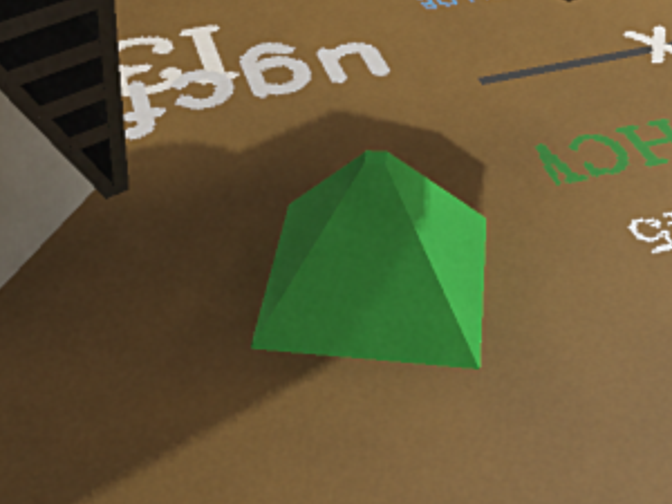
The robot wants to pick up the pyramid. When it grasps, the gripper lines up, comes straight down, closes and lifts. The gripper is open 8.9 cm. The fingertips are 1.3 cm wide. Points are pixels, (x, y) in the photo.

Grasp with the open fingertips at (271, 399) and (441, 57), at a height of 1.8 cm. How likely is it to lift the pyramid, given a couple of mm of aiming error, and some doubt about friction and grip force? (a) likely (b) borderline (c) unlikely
b
